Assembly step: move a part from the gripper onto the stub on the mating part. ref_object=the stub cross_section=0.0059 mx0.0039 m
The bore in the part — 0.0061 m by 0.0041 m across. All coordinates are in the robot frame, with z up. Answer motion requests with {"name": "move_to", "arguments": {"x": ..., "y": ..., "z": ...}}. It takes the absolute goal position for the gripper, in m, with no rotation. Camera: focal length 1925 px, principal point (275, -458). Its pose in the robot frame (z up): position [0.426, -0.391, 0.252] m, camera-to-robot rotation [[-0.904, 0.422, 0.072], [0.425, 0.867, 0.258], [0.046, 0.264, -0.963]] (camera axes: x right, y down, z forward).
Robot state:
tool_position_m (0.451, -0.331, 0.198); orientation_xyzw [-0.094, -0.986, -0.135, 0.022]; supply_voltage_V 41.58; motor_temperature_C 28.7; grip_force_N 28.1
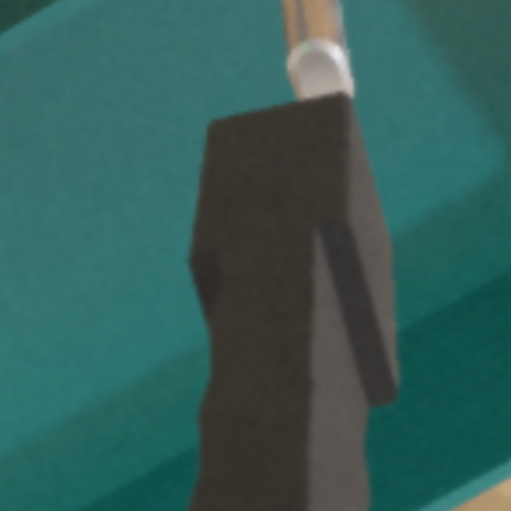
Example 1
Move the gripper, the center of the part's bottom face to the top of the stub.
{"name": "move_to", "arguments": {"x": 0.449, "y": -0.331, "z": 0.187}}
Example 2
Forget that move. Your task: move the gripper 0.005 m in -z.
{"name": "move_to", "arguments": {"x": 0.451, "y": -0.331, "z": 0.193}}
